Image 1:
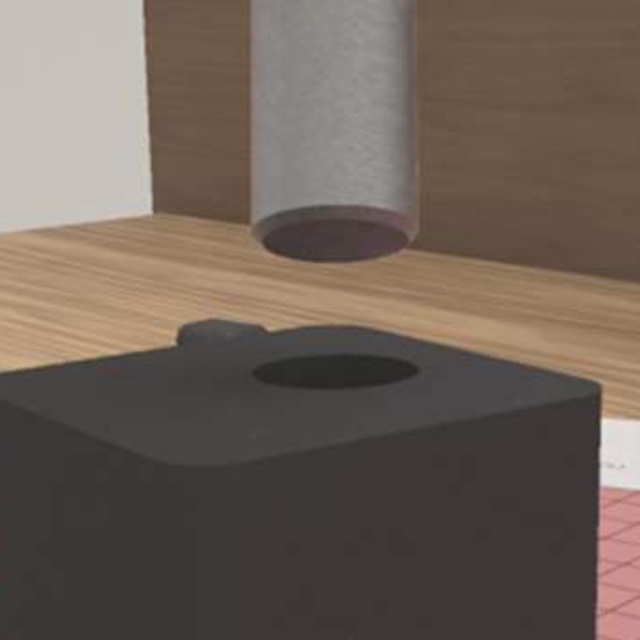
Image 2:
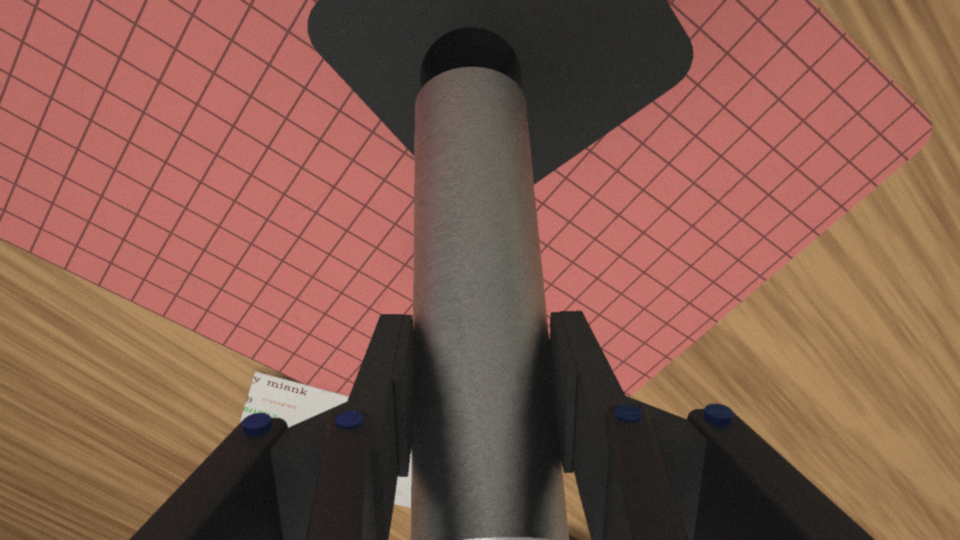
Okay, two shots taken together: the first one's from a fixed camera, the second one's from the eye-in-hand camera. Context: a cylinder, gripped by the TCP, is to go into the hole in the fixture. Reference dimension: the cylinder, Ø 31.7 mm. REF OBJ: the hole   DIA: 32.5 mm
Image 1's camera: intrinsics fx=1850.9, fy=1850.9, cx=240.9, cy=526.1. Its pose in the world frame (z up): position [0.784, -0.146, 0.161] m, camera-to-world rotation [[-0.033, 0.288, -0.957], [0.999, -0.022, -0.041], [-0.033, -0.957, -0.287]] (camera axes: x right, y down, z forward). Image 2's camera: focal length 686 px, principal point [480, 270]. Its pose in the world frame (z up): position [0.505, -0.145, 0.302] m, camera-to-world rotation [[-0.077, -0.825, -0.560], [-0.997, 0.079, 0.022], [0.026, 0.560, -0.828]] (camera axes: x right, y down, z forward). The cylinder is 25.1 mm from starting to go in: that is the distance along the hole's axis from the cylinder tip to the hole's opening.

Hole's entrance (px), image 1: [335, 371]
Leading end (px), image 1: [335, 242]
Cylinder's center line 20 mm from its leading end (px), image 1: [334, 140]
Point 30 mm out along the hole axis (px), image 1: [332, 214]
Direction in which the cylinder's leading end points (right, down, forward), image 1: [0.00, 0.99, -0.15]
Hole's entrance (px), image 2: [470, 79]
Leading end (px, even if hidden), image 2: [470, 103]
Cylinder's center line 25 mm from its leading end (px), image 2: [473, 172]
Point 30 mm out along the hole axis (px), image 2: [472, 114]
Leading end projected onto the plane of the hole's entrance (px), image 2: [469, 75]
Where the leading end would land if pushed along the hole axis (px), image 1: [337, 372]
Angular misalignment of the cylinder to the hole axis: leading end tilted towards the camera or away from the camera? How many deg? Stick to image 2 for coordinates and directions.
26° towards
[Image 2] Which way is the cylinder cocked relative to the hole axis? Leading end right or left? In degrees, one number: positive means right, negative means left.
0
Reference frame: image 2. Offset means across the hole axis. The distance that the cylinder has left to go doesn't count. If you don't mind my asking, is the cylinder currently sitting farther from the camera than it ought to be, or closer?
closer
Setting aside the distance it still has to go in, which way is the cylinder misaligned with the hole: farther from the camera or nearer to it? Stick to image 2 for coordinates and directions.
Nearer
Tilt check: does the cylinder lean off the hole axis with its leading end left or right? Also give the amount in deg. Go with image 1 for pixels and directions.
1° left
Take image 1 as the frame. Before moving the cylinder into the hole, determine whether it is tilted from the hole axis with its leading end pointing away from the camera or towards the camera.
Towards
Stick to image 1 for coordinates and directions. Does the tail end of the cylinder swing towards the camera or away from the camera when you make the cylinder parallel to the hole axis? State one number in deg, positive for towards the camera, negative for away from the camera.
26
